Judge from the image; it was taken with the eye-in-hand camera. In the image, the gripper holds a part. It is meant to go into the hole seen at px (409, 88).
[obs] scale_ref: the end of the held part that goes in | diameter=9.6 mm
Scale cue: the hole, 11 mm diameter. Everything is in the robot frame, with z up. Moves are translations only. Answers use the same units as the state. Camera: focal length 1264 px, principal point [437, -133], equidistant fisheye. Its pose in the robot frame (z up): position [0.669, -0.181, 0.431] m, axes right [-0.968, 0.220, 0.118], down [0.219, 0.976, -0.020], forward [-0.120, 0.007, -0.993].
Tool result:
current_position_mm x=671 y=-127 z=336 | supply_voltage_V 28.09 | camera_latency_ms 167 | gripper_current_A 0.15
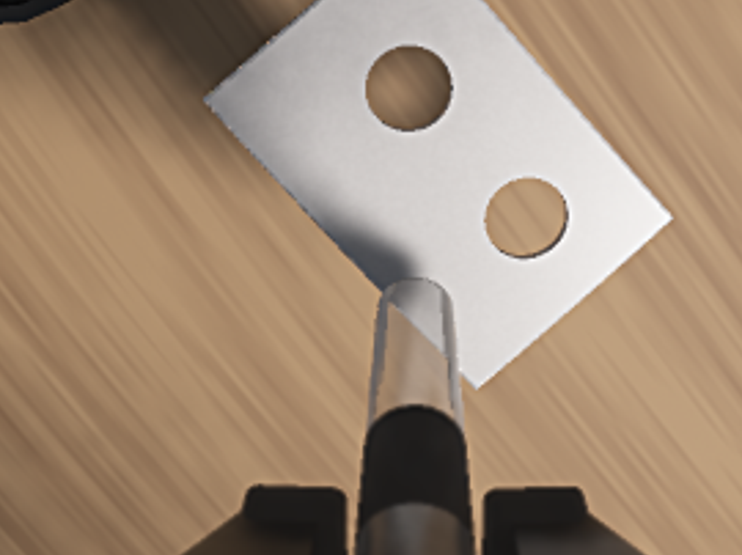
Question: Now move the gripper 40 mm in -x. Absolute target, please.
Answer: x=631 y=-127 z=336
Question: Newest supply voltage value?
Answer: 28.09 V
